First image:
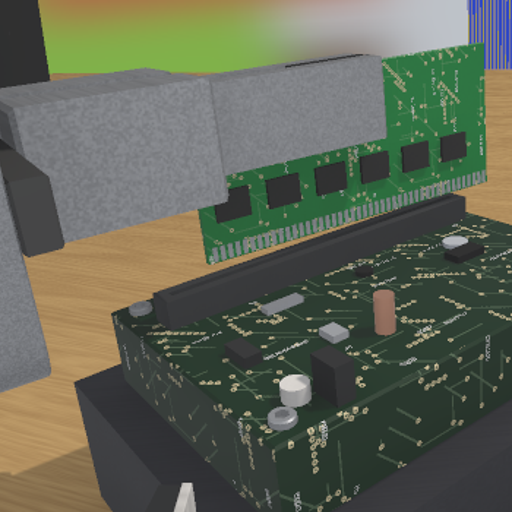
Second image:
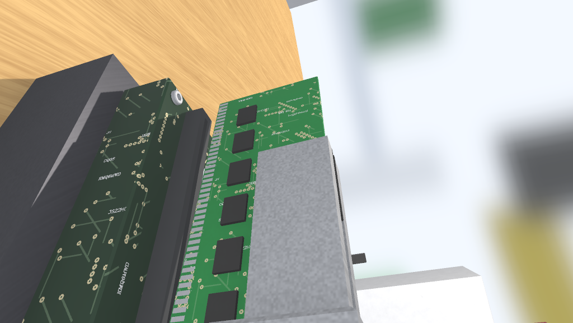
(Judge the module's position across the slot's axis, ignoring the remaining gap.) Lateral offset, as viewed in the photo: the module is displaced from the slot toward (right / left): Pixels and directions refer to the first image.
Right

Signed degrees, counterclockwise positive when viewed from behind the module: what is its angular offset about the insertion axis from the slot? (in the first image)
-4.7

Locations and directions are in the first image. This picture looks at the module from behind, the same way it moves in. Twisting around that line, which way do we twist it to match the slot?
Counterclockwise.

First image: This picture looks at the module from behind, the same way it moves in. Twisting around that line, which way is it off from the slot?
Clockwise.

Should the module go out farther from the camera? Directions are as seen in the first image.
No
